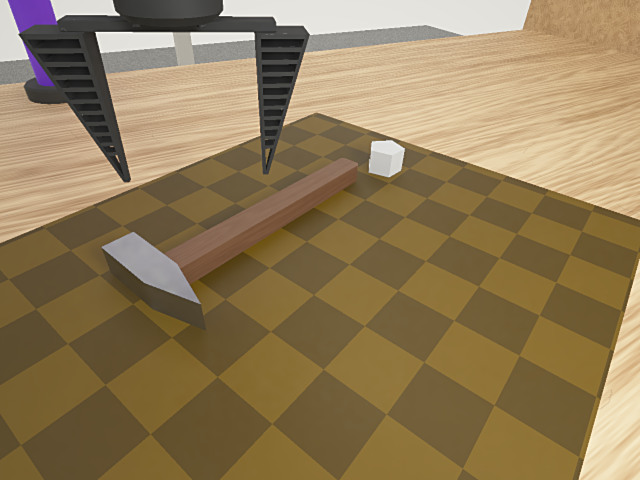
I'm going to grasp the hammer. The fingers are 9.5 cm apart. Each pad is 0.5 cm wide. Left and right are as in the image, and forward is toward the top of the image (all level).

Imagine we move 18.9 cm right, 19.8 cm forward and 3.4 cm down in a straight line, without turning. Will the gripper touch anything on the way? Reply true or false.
false
